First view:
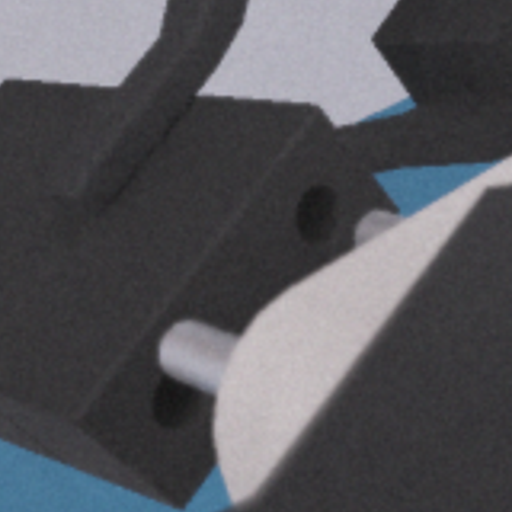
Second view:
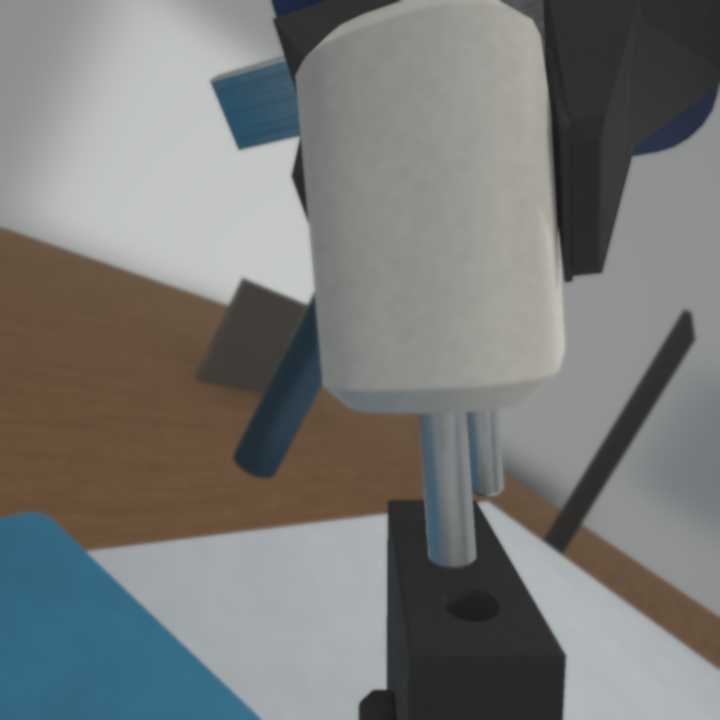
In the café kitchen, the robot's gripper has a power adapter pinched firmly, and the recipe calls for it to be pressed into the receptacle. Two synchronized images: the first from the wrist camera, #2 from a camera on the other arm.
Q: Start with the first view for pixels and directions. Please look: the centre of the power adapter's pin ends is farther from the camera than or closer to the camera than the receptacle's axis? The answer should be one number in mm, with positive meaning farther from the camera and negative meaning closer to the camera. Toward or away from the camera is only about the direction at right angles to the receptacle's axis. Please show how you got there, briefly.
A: The first view: tip at (281,288), receptacle at (254,305)
The second view: tip at (472,520), receptacle at (452,553)
Let g be the gap along the axis, d the offset away from the first view's camera, and s the offset downward in the first view
s ≈ -1.7 mm
In the first view it looks 1.6 mm out along the axis: 0.61 g + 0.79 d + 0.01 s = 1.6
In the second view it looks 3.6 mm out along the axis: 0.89 g - 0.29 d + 0.35 s = 3.6
Solving: g = 4.3 mm, d = -1.3 mm
So: -1.3

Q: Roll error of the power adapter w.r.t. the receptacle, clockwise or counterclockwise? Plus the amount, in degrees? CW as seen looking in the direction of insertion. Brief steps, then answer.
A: Across its tip, its midline runs from (274,264) to (288,311)
Matched to the receptacle, that would run from (266,271) to (295,305)
So it's rolled about 23° clockwise
So: 23 deg clockwise

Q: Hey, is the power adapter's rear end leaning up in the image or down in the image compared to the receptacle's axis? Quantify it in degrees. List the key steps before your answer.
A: Tip at (281,288)
10 mm back along its center line: (371,318)
If it were straight, that would be at (368,307)
The difference has a component of 10.9 px down in the image
At about 13.75 px/mm, that's 10.9 / 13.75 = 0.8 mm
Its rear end leans asin(0.8 / 10) = 5° that way, so its tip points up in the image
So: 5 deg down

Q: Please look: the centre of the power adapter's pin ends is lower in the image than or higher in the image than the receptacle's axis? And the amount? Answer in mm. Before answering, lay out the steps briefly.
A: Tip at (281,288), receptacle at (254,305)
Gap along the axis ≈ 4.3 mm
Pushed straight in, it lands at (247,281)
Its miss has a component of 21.9 px up in the image
Scale that way ≈ 12.62 px/mm
Offset = 21.9 / 12.62 = 1.7 mm
So: 1.7 mm higher

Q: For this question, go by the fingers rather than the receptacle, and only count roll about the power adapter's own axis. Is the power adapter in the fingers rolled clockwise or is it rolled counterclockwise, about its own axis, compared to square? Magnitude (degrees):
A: 3 deg clockwise

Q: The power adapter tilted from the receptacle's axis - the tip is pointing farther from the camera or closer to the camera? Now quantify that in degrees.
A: 3 deg closer

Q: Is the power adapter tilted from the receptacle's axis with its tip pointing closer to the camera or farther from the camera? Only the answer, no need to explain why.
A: Closer
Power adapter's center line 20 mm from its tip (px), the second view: (459,338)
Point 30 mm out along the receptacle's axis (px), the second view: (458,284)
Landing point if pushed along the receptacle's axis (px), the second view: (471,557)

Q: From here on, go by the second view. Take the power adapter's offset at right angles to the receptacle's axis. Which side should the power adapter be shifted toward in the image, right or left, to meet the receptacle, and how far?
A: Left, 2.1 mm
